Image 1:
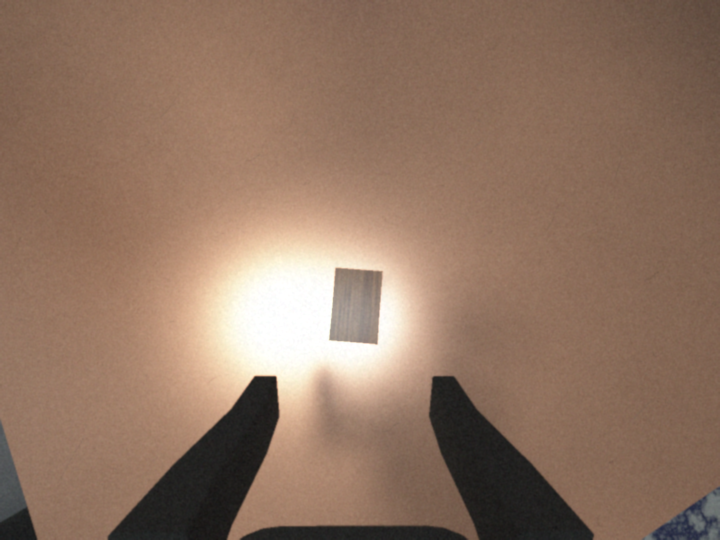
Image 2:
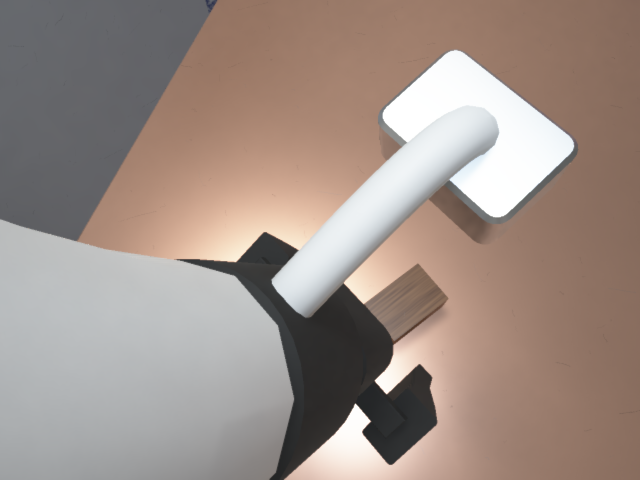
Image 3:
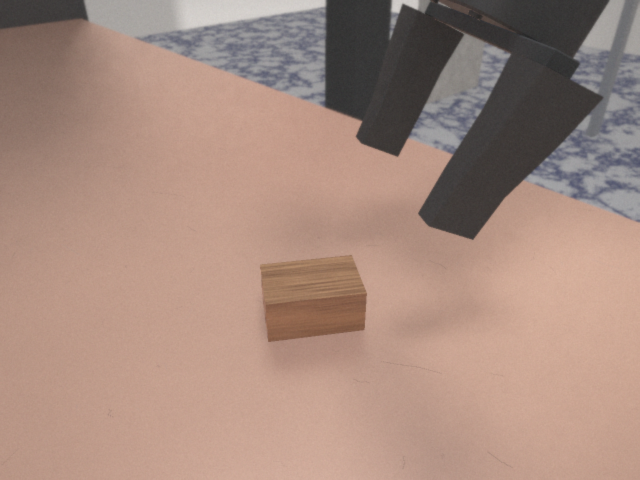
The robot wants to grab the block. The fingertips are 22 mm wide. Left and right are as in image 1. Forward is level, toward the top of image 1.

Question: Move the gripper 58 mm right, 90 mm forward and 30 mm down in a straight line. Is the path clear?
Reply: Yes
